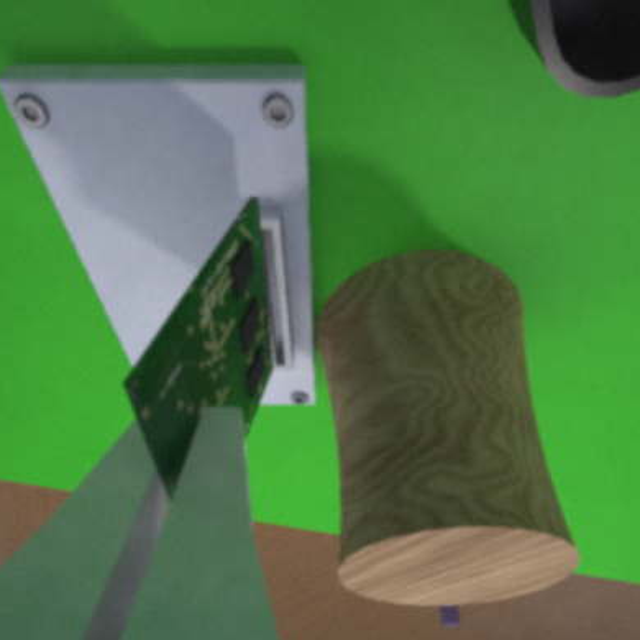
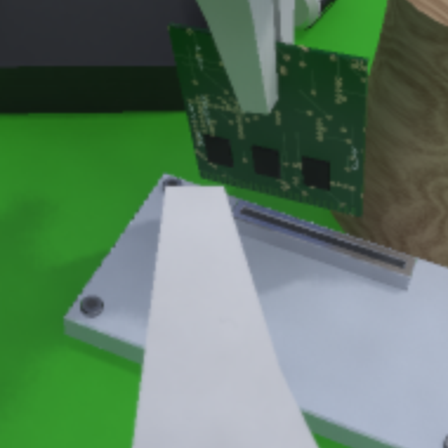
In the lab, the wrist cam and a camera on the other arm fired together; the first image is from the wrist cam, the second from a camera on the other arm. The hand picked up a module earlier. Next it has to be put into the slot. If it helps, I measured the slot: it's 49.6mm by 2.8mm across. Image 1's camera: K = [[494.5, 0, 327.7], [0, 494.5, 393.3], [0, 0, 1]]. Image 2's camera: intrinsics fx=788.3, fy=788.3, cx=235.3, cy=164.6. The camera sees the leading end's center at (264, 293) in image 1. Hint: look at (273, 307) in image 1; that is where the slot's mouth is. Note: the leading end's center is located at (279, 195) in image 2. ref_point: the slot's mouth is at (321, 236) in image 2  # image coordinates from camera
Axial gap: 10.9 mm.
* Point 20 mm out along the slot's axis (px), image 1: (268, 360)

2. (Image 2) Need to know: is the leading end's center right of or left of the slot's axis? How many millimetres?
14.1 mm left

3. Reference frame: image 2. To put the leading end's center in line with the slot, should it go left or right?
Right
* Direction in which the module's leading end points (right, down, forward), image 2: [0.10, 0.64, 0.76]

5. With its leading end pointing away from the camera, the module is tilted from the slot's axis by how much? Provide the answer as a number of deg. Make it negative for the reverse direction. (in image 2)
9

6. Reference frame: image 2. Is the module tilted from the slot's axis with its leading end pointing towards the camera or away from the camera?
Away
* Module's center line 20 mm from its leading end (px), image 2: (274, 149)
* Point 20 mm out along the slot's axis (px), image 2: (332, 187)
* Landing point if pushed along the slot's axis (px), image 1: (267, 265)

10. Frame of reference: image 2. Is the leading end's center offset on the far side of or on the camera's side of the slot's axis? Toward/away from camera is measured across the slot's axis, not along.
Far side

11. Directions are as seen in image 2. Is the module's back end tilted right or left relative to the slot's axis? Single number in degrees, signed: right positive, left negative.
-9
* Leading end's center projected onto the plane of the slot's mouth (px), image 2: (274, 221)
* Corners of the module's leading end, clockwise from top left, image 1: (251, 198), (258, 198), (273, 366), (268, 365)
